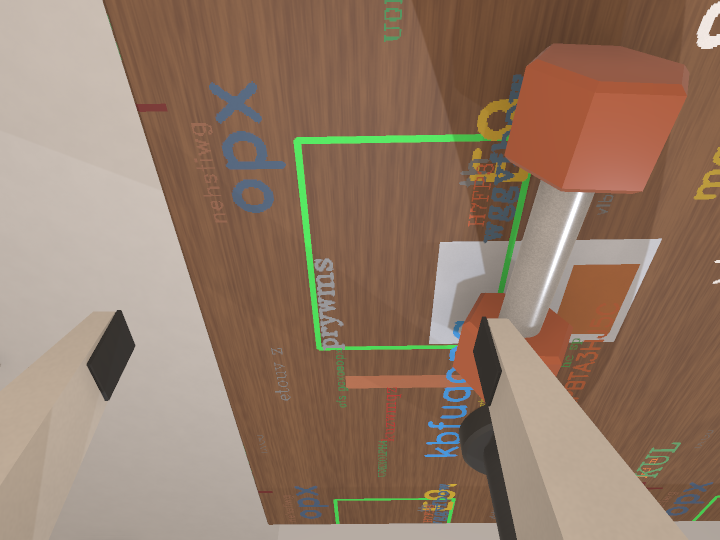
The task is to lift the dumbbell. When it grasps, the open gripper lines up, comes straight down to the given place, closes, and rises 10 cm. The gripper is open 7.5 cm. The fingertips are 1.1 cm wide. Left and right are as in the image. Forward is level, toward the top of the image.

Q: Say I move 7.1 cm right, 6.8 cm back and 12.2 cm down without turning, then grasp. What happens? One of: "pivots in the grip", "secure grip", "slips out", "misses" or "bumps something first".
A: bumps something first

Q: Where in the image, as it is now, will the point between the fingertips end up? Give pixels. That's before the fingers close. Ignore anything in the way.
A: [476, 248]

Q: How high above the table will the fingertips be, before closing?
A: 2.9 cm
